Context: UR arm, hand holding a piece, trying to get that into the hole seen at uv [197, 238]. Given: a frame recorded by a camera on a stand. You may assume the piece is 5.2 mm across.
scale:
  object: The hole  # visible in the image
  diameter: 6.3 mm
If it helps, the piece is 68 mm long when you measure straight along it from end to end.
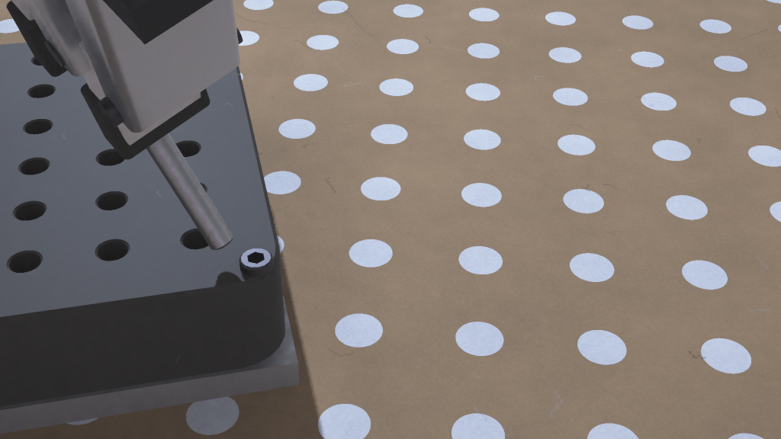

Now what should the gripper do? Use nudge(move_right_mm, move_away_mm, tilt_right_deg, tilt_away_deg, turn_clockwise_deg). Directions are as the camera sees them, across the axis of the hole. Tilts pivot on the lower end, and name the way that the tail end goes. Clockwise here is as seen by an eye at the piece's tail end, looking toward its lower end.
nudge(-5.1, 8.4, 24, -19, 0)
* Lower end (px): (223, 243)
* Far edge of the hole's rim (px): (196, 229)
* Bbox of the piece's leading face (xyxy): [214, 237, 232, 250]
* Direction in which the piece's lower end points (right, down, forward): [0.45, 0.81, 0.37]
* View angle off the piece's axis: 72 degrees
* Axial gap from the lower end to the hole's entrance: 4.5 mm
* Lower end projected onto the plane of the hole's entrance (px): (225, 260)
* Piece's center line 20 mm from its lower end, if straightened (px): (213, 163)
